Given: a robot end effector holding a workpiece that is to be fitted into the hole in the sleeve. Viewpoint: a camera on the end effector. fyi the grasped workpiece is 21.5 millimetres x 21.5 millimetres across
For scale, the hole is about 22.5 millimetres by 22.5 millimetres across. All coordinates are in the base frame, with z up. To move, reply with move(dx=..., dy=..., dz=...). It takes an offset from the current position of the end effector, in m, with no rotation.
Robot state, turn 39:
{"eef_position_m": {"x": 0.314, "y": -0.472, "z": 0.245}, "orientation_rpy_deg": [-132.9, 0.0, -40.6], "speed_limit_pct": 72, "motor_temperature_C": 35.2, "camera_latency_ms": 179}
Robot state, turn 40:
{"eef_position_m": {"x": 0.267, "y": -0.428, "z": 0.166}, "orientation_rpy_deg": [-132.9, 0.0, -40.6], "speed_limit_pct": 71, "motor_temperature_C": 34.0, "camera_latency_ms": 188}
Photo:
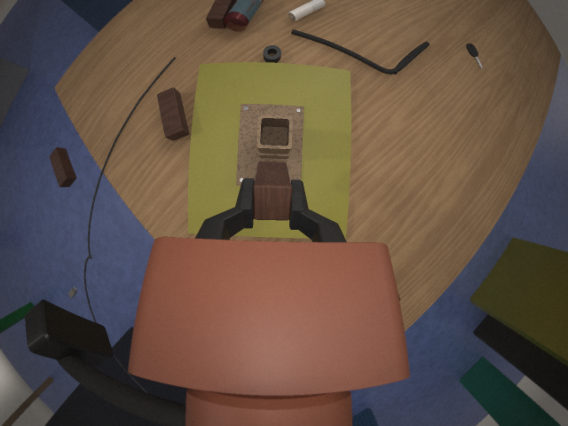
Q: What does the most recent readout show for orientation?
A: [-132.9, 0.0, -40.6]
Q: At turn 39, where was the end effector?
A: {"x": 0.314, "y": -0.472, "z": 0.245}
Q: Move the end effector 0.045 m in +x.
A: move(dx=0.045, dy=0.000, dz=0.000)
